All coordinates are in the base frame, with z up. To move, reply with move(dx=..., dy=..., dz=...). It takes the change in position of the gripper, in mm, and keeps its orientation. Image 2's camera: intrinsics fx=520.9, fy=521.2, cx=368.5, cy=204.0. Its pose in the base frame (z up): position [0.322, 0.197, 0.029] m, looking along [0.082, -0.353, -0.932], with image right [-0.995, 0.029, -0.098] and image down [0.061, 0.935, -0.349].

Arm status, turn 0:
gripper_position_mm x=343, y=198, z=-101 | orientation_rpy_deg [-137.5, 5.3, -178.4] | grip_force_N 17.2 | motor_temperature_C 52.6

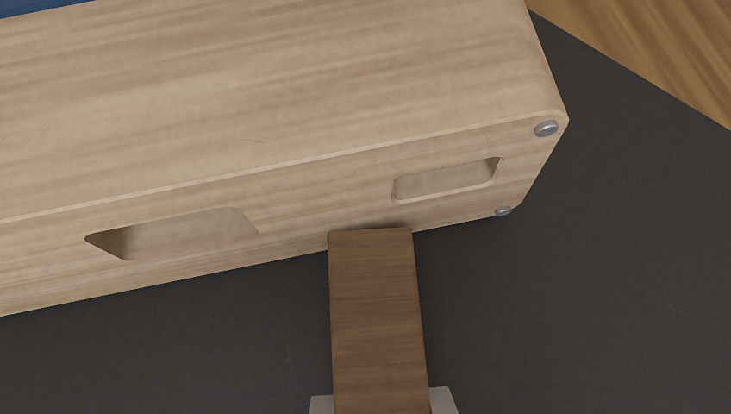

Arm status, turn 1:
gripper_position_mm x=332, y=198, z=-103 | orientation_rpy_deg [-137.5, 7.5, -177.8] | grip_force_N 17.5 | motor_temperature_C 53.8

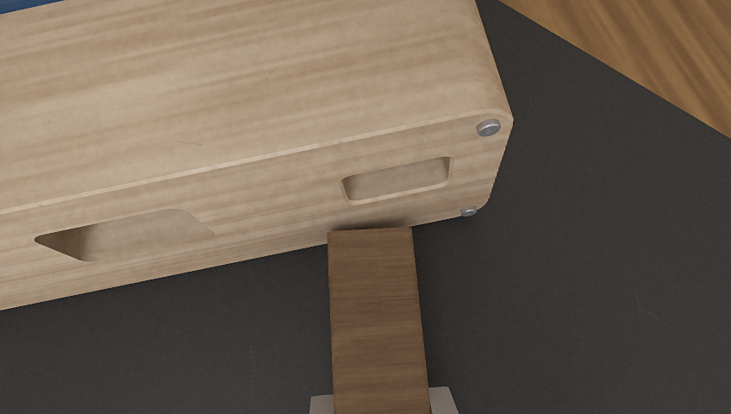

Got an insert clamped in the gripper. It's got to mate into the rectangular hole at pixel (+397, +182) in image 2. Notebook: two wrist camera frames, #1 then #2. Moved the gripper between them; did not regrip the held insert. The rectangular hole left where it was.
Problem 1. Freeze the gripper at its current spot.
move(dx=0, dy=0, dz=0)
